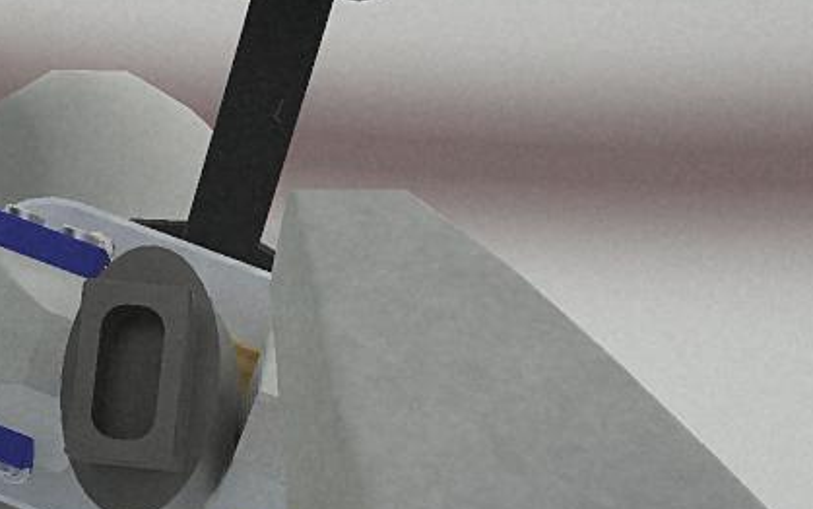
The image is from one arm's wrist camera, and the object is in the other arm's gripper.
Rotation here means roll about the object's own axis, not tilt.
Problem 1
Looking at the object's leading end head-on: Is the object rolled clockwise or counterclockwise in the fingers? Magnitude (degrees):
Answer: Counterclockwise, 15 degrees
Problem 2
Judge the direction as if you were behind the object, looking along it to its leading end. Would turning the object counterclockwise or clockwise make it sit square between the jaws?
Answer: Counterclockwise
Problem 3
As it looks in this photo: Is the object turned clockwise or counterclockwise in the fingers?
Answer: Counterclockwise
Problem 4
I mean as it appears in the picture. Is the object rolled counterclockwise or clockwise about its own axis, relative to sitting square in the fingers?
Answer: Counterclockwise
